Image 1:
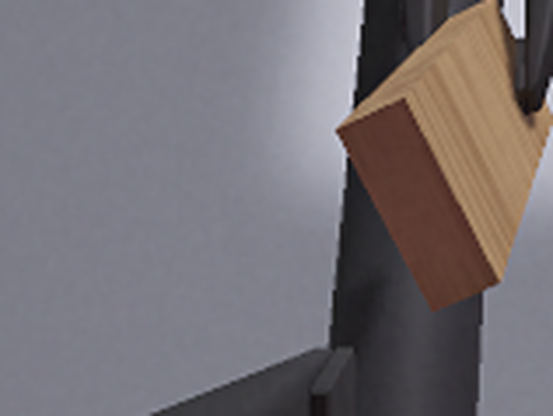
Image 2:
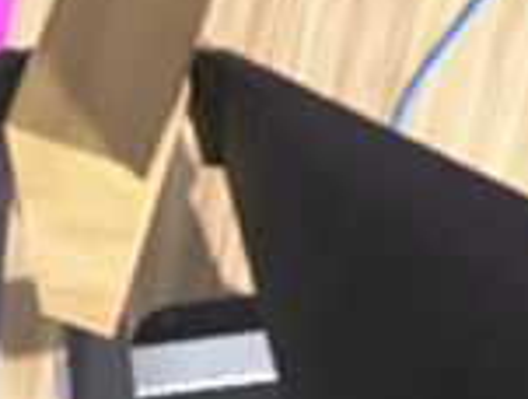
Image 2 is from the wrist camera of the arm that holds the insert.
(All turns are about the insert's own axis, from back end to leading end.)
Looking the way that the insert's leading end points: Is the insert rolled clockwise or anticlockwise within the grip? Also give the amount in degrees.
19 degrees clockwise

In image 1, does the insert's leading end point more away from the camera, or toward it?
Toward

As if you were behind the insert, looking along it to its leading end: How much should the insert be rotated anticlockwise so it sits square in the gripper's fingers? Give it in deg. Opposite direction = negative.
+19
